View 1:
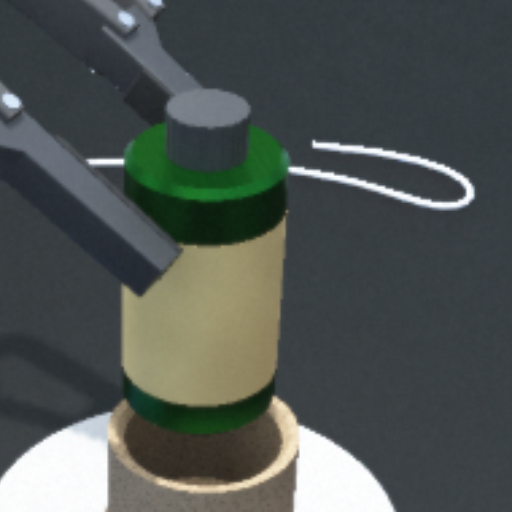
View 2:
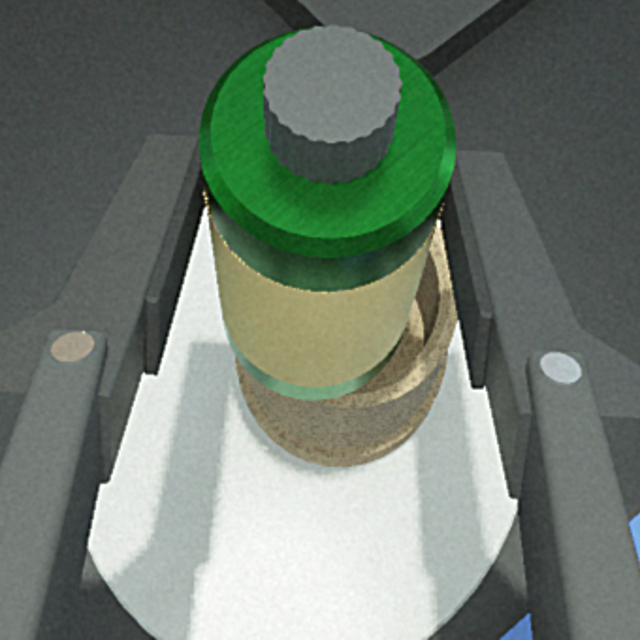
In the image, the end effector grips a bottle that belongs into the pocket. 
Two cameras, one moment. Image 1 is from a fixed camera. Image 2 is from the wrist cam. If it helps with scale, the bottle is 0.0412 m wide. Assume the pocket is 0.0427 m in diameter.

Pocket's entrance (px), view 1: [203, 431]
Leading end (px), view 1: [198, 393]
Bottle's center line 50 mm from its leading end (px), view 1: [203, 235]
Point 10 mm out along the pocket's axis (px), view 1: [204, 401]
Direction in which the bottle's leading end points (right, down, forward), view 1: [-0.01, 0.81, 0.58]
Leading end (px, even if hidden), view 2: [315, 299]
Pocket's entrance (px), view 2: [349, 282]
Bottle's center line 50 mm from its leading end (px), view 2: [323, 193]
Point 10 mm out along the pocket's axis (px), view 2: [352, 264]
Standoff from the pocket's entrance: 5.4 mm
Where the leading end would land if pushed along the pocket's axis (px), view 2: [314, 308]
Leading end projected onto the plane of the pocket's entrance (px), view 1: [197, 409]
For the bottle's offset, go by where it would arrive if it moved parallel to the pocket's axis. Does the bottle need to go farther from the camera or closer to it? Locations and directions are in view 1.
Closer to the camera, by 9.7 mm.
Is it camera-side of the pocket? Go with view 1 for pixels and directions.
No.
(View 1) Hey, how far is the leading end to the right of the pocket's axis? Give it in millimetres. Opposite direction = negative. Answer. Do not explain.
-1.9
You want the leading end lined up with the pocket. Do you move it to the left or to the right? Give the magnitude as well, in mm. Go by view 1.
Right, 1.9 mm
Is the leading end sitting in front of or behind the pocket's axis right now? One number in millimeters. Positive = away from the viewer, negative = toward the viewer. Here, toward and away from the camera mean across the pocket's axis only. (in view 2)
-6.6
